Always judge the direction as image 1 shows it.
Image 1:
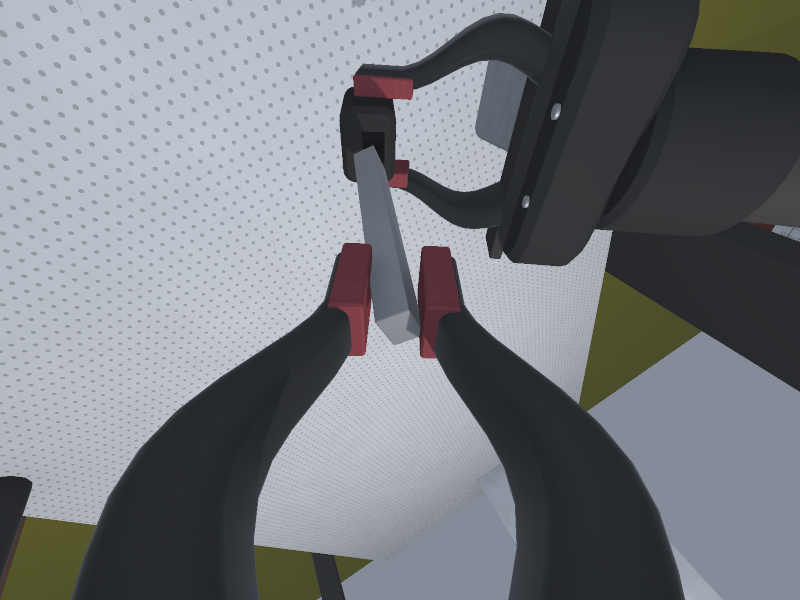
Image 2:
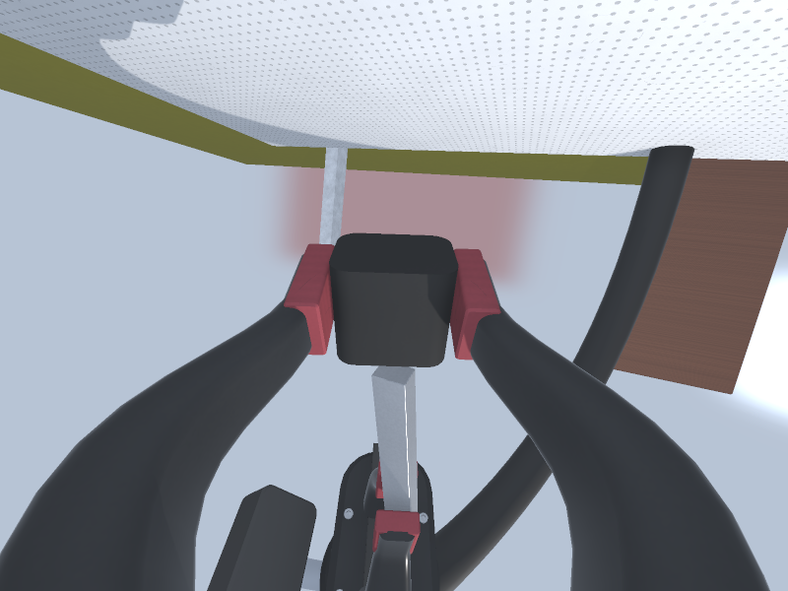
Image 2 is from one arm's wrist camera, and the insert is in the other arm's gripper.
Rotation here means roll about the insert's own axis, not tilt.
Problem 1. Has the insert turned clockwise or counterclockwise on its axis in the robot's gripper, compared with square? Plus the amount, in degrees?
24° counterclockwise

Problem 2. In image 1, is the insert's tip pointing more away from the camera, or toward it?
away

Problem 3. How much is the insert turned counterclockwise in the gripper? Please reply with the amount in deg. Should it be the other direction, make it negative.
+24
